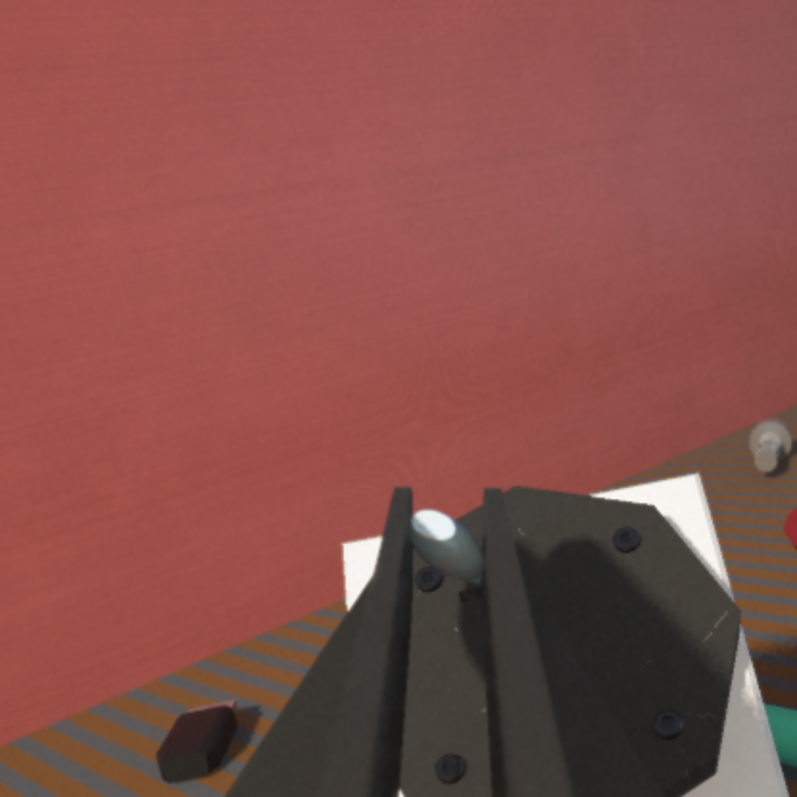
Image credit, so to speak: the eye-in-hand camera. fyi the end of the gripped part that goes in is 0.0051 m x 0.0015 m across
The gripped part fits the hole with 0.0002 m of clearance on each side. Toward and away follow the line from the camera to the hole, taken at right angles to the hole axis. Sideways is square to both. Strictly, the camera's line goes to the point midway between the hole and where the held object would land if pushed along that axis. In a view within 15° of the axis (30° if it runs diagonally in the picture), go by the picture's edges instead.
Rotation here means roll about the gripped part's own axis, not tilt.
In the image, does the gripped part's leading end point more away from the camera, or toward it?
Away

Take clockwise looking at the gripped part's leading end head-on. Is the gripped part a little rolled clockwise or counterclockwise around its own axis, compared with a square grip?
Counterclockwise

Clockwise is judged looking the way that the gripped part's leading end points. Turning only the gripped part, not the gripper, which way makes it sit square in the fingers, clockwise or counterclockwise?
Counterclockwise
